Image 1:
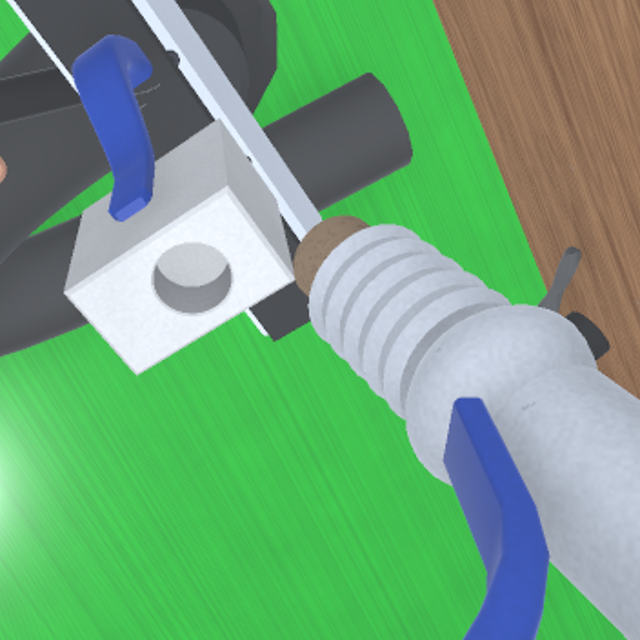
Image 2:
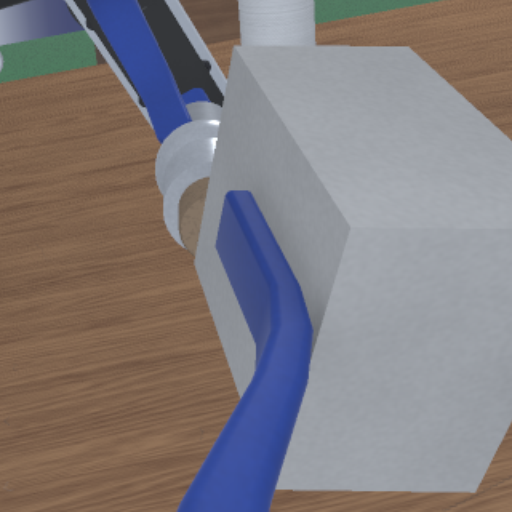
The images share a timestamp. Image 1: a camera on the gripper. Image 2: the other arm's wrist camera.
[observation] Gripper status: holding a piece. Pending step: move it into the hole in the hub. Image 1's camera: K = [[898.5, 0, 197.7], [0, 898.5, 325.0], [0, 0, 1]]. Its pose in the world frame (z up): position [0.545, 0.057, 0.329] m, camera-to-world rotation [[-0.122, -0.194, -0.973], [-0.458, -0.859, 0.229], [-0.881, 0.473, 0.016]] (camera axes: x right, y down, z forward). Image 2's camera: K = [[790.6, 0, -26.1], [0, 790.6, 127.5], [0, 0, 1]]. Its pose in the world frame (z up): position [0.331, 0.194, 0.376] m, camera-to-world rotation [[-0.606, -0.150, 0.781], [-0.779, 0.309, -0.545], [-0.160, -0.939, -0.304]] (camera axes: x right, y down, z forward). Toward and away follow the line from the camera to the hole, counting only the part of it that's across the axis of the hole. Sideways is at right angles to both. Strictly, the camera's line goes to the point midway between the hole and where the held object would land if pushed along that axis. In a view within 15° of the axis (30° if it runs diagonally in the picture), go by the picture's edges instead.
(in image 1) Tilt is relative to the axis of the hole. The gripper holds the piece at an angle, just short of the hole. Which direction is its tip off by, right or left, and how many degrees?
Left, 20 degrees
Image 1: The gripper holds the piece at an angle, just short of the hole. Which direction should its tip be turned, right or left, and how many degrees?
Right, 20 degrees
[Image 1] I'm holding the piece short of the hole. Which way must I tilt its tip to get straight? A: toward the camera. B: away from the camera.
B
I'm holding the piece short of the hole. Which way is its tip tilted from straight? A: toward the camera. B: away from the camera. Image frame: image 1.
A
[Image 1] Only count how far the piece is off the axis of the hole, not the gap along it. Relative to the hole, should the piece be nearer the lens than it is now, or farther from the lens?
Farther
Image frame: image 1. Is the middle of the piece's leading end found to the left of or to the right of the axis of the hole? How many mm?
23.1 mm right
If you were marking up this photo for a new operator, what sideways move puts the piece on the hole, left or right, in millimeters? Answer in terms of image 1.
Left, 23.1 mm
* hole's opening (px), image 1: (192, 280)
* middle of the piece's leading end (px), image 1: (332, 256)
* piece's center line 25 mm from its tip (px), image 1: (428, 338)
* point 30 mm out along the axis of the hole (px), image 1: (194, 372)
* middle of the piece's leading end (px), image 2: (218, 230)
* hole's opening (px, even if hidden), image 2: (286, 177)
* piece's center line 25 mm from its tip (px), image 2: (211, 188)
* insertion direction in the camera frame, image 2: [-0.02, 0.51, -0.86]
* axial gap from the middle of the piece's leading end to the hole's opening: 21.1 mm
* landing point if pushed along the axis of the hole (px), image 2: (252, 312)
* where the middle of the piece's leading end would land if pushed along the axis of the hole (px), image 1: (314, 202)
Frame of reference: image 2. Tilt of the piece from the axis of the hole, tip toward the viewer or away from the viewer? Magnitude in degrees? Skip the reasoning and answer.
21° toward
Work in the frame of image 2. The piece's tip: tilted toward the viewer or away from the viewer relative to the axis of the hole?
toward
